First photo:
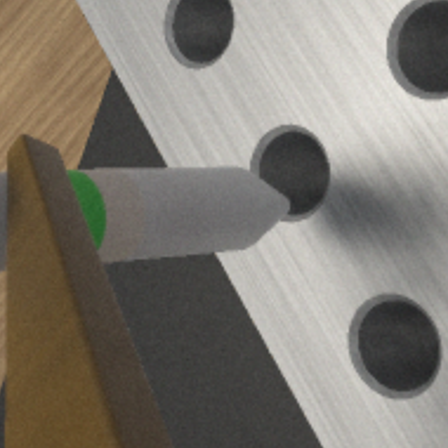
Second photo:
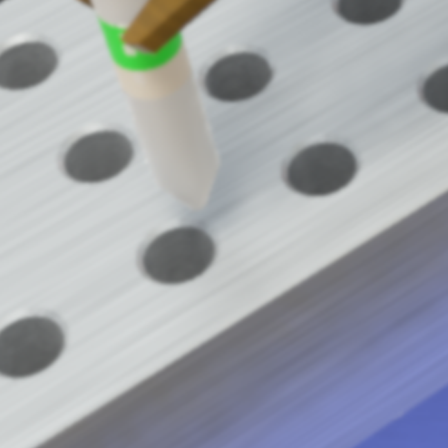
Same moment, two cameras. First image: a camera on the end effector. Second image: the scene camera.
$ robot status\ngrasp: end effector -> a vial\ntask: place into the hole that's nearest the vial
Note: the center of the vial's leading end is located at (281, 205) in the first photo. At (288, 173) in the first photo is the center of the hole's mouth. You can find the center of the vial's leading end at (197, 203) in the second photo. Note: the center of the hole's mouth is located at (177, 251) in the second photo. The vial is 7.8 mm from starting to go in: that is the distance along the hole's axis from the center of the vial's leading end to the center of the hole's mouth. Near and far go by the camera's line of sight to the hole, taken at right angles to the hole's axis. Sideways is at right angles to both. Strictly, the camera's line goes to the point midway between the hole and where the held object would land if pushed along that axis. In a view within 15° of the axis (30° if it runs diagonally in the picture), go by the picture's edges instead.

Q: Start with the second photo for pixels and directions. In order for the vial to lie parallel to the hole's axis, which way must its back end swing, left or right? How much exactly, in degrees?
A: 0°
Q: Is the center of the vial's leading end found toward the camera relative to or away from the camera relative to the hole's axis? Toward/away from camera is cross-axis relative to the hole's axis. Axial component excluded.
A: Away
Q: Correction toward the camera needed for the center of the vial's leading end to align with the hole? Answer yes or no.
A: Yes
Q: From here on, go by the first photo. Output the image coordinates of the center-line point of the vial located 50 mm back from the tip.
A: (34, 219)
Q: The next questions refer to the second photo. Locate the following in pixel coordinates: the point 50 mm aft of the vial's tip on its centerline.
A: (137, 17)
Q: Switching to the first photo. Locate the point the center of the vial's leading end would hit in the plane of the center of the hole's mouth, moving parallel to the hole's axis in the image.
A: (312, 204)
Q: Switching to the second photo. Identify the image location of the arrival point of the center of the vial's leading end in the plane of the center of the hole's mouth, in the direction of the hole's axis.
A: (206, 230)
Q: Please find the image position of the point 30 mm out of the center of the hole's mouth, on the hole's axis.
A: (141, 146)
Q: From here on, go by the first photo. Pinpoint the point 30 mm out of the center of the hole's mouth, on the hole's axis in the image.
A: (160, 175)
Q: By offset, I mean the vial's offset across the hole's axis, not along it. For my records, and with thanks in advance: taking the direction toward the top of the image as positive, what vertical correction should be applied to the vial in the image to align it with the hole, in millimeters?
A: +5 mm
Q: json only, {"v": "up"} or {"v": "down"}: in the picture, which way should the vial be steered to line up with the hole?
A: {"v": "up"}
